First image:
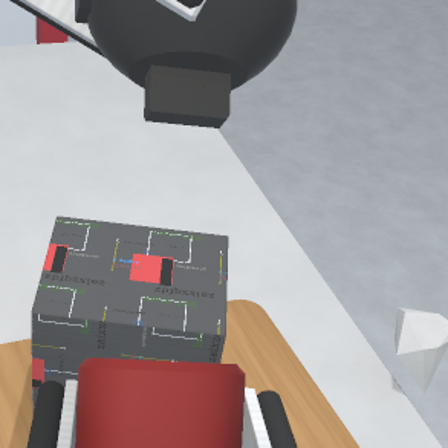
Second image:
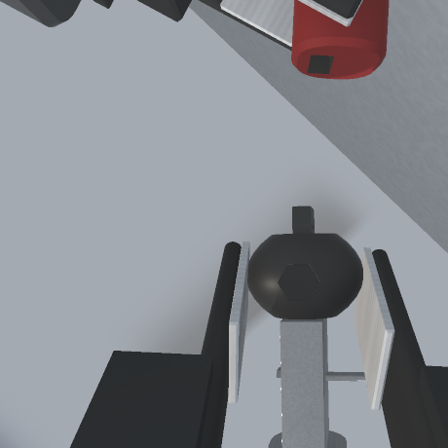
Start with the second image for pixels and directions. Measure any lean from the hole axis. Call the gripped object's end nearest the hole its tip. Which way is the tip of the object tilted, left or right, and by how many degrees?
Left, 4 degrees
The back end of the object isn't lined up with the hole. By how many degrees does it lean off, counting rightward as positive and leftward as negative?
+4°
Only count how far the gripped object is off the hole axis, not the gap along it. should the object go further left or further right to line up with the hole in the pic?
further right
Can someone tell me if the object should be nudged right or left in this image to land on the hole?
It should be nudged right.
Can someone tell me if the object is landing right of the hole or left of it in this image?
It's landing left of it.
